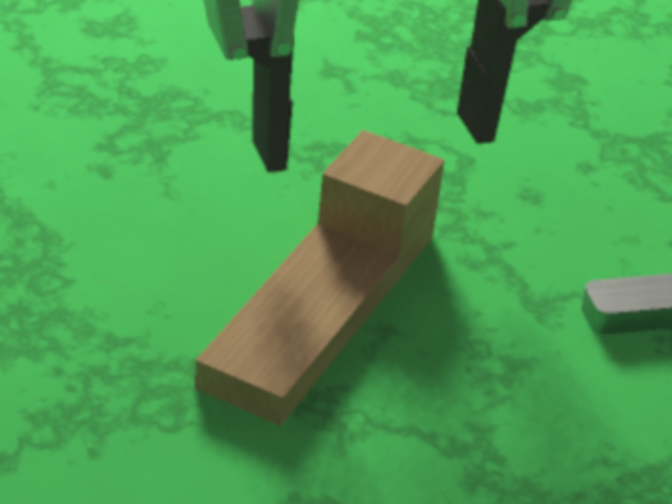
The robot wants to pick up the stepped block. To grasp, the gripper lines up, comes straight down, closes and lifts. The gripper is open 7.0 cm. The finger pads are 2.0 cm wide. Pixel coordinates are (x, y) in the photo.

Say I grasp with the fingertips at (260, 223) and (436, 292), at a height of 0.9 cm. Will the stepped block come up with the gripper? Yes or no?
Yes
